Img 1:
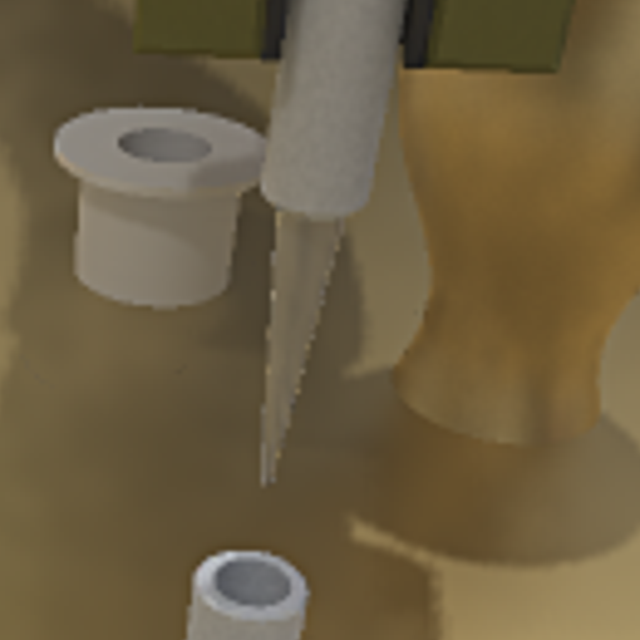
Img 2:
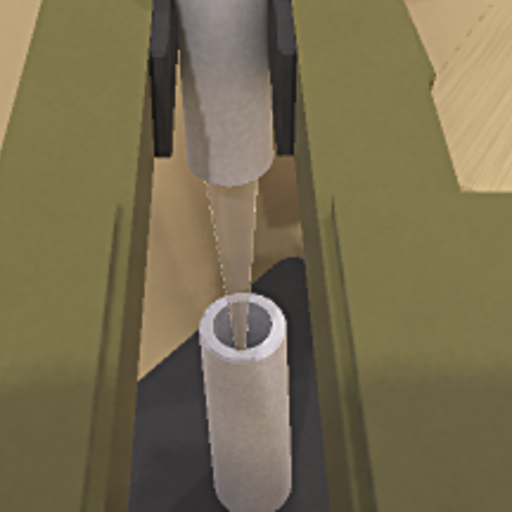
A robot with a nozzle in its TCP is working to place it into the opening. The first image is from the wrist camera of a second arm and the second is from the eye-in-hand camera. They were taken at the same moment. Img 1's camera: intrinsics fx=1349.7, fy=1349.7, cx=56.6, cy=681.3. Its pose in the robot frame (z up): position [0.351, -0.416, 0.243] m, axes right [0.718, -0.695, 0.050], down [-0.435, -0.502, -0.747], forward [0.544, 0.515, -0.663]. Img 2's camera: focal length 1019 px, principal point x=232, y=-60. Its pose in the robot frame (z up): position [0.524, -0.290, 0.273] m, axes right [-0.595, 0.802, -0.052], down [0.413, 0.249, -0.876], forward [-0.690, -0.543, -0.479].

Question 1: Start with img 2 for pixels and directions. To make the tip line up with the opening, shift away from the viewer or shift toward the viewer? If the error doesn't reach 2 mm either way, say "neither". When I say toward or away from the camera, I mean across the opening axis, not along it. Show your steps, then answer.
Img 2: tip at x=240, y=349, opening at x=242, y=324
Img 1: tip at x=265, y=481, opening at x=252, y=582
Let g be the gap along the axis, d the offset away from img 2's camera, and s the offset to the right in img 2
s ≈ -0.4 mm
In img 2 it looks -2.9 mm out along the axis: 0.65 g + 0.76 d = -2.9
In img 1 it looks 10.8 mm out along the axis: 0.81 g - 0.59 d - 0.06 s = 10.8
Solving: g = 6.5 mm, d = -9.4 mm
So: away
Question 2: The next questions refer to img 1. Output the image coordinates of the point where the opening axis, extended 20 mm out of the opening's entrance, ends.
x=282, y=415
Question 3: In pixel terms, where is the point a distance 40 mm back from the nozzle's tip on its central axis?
x=330, y=96
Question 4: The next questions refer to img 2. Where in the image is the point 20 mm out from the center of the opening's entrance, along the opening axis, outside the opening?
x=235, y=217
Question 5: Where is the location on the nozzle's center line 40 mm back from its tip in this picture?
x=226, y=94
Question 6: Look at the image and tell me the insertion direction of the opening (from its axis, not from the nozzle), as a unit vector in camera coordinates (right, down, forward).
[0.05, 0.88, 0.48]
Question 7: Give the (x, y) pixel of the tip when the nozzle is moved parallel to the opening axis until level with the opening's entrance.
x=243, y=383
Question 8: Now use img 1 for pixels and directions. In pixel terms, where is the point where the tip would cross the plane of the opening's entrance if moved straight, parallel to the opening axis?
x=256, y=531
